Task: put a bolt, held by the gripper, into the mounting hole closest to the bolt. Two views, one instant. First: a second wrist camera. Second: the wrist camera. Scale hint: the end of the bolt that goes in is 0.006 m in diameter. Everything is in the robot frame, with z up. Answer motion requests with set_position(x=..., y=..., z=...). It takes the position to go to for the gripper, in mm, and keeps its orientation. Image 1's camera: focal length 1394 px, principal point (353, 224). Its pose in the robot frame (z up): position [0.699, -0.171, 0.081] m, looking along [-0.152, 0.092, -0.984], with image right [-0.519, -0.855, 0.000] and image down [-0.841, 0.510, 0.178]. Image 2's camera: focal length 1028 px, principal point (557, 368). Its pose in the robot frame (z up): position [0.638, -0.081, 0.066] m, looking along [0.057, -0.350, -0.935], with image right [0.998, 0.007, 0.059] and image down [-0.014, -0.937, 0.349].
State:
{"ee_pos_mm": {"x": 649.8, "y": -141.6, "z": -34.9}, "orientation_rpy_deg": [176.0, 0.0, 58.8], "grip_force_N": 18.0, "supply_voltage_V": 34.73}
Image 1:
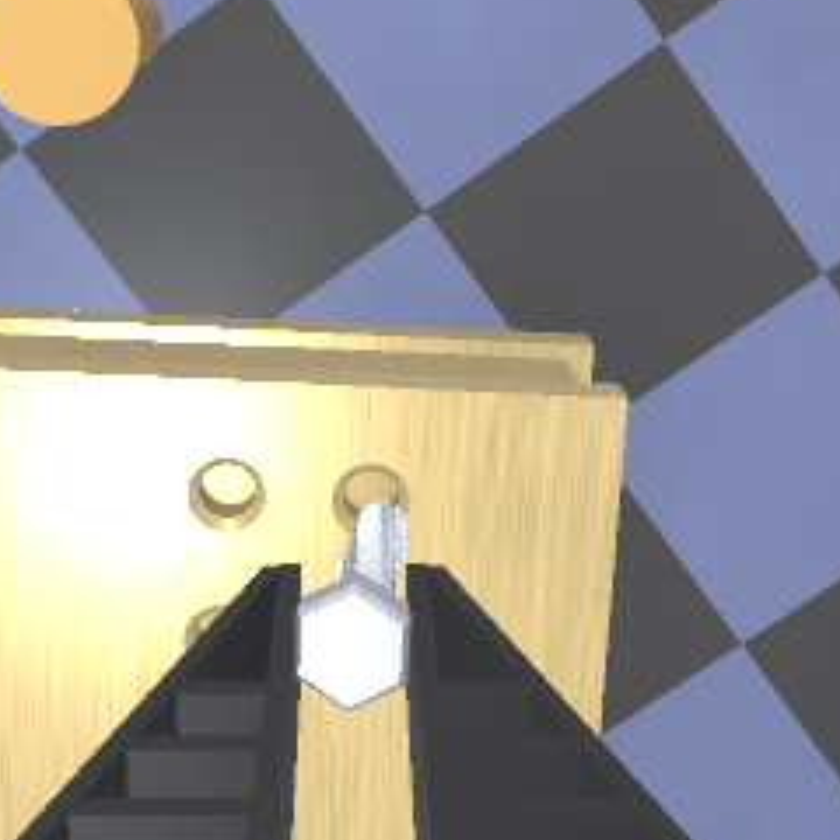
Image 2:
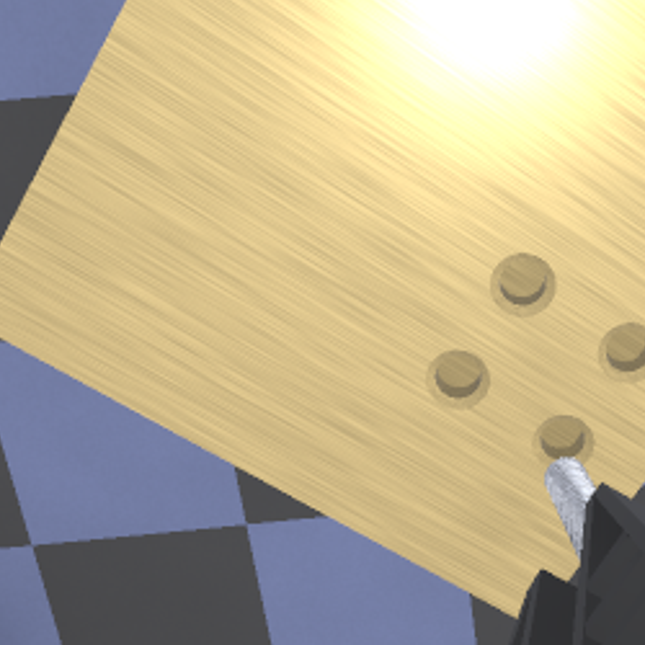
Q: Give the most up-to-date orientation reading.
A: [176.0, 0.0, 58.8]

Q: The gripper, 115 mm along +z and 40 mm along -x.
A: set_position(x=609.8, y=-141.6, z=80.1)

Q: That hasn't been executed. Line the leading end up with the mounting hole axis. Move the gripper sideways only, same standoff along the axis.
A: set_position(x=650.1, y=-140.5, z=-34.9)
